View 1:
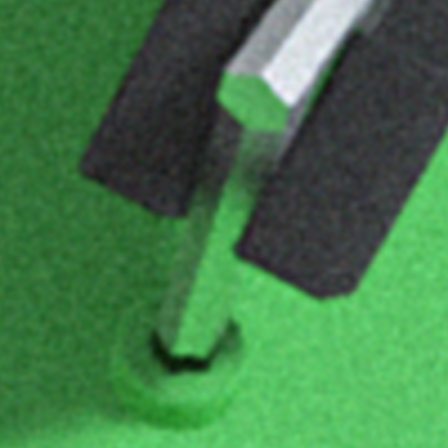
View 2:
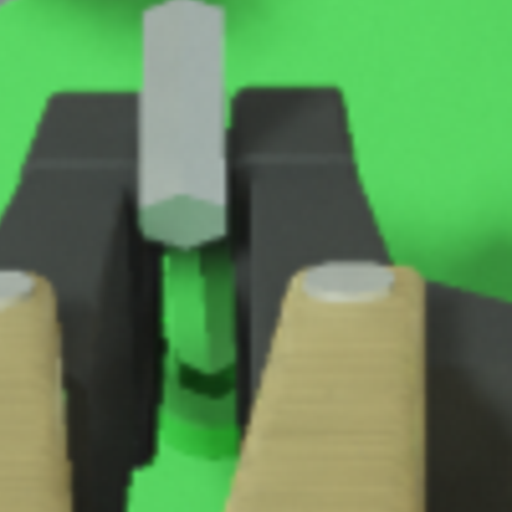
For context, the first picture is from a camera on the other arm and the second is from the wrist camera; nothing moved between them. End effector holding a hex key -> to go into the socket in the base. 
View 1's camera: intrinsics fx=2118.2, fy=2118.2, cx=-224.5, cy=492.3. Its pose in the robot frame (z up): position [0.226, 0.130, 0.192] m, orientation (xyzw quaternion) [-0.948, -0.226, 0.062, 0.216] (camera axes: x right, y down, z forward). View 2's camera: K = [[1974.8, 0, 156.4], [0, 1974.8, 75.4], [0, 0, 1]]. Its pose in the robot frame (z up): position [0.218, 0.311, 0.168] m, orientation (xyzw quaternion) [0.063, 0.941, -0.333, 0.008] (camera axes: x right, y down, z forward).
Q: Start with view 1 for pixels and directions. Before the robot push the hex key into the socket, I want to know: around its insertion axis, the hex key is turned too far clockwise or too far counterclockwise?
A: Too far clockwise

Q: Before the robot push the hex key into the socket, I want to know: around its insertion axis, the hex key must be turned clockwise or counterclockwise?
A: Counterclockwise
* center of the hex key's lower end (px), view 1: x=188, y=330
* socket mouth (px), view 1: x=183, y=345
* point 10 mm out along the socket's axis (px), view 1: x=201, y=286
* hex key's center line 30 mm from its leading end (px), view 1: x=256, y=127
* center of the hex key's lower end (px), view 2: x=210, y=344
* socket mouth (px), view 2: x=212, y=363
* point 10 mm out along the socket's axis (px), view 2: x=208, y=298
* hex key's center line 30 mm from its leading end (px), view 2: x=189, y=119
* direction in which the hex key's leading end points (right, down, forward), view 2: [0.07, 0.62, 0.78]
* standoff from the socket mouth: 2.9 mm
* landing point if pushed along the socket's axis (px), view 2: x=211, y=362
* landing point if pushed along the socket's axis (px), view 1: x=183, y=347
